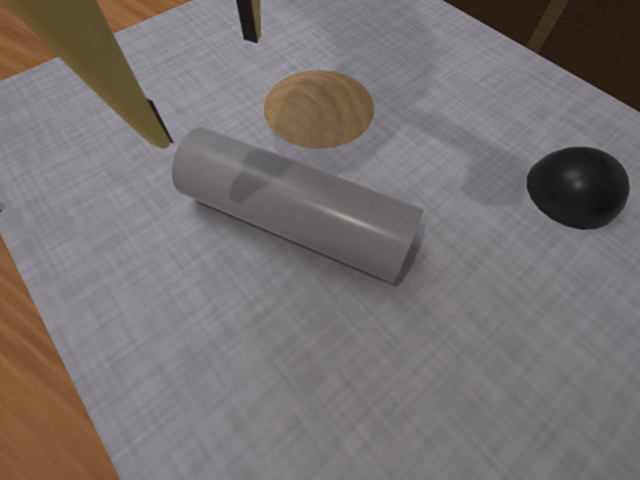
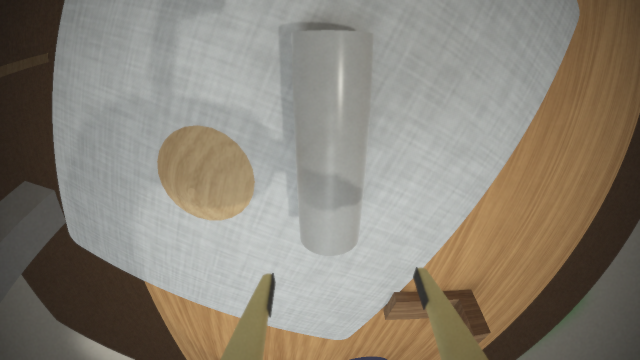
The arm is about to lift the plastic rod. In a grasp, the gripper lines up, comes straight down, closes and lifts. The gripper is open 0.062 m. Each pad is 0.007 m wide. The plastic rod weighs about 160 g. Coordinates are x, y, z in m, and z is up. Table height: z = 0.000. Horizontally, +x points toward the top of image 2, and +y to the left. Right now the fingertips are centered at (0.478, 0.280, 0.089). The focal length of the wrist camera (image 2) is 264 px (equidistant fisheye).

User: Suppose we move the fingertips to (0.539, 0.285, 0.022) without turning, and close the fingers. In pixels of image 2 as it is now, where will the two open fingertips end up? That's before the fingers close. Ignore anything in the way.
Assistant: (274, 100) and (388, 98)

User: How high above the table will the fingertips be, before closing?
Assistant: 0.022 m

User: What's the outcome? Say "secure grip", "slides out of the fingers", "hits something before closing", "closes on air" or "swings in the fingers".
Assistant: secure grip

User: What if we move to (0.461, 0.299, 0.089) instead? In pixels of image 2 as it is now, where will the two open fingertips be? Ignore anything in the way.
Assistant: (242, 298) and (369, 297)

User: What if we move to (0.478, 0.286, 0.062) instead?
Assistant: (270, 237) and (390, 234)

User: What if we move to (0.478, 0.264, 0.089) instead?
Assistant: (312, 278) and (445, 268)
